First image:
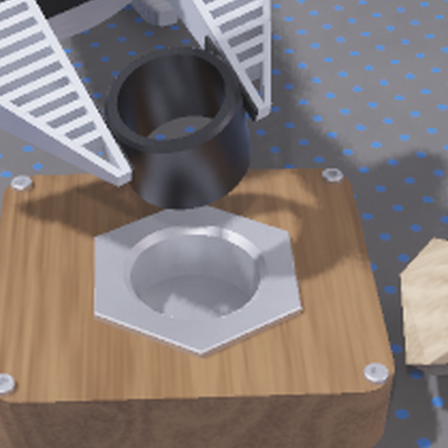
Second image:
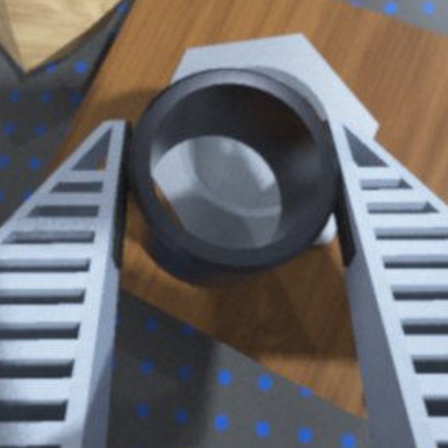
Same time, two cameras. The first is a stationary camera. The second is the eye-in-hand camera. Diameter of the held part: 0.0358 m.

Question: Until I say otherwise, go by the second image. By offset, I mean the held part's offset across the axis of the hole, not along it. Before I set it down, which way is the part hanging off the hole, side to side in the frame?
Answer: Left

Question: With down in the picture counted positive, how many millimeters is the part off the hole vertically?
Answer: 17.9 mm

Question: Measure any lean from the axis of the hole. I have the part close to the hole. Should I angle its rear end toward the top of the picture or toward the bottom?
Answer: Bottom

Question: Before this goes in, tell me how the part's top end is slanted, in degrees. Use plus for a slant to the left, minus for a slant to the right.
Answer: -16.3°

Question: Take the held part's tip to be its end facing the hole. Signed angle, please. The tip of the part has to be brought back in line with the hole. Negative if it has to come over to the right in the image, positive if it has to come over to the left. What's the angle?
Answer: -16.3°
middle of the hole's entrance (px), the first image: [195, 270]
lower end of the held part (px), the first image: [187, 156]
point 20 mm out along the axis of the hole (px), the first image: [195, 214]
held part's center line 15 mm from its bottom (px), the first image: [178, 122]
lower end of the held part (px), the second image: [214, 199]
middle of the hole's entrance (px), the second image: [253, 138]
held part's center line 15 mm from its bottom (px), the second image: [226, 178]
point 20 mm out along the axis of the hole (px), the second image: [247, 121]
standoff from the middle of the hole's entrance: 25.0 mm
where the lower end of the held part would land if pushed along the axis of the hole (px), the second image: [228, 207]
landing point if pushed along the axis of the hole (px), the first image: [187, 227]

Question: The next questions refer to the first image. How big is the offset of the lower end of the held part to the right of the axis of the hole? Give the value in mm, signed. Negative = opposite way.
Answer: -2.3
